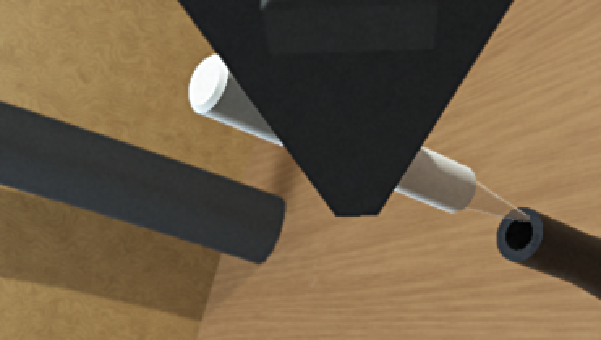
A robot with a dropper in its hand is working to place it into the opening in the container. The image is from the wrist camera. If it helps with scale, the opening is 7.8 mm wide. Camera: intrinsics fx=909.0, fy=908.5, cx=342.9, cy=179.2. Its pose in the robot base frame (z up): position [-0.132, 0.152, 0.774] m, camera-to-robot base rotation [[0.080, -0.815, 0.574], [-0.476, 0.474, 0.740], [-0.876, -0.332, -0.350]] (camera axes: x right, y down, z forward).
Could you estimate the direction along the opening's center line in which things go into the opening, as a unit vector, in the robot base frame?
[0.20, 0.27, -0.94]
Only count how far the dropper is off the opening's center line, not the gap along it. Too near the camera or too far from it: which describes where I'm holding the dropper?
Too near the camera.
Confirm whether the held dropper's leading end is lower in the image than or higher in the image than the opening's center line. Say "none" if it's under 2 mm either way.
Higher
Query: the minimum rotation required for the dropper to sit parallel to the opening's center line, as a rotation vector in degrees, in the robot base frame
[0, 0, 0]
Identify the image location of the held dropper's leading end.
[527, 219]
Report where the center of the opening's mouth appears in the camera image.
[519, 234]
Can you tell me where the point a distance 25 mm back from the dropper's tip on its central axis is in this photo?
[455, 188]
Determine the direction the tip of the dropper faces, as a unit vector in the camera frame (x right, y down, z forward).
[0.72, 0.28, 0.64]
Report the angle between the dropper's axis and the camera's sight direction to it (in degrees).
39
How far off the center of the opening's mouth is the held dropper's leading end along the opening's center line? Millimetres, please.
4.2 mm
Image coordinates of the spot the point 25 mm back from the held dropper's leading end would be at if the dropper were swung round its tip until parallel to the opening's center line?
[455, 188]
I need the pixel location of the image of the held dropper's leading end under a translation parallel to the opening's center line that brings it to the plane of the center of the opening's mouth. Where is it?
[537, 223]
